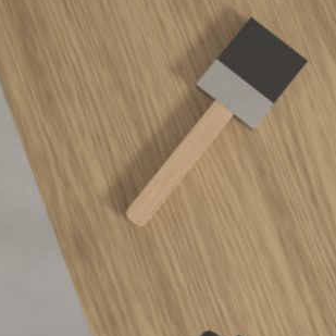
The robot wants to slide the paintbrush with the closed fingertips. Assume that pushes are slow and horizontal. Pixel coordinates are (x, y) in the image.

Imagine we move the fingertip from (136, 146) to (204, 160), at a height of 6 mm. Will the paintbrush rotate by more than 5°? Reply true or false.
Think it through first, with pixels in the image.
In the image, it goes mostly right.
The center of mass is at (224, 107).
The push's line passes below the center of mass.
Pushing right, below the center of mass, turns it counterclockwise.
Answer: true
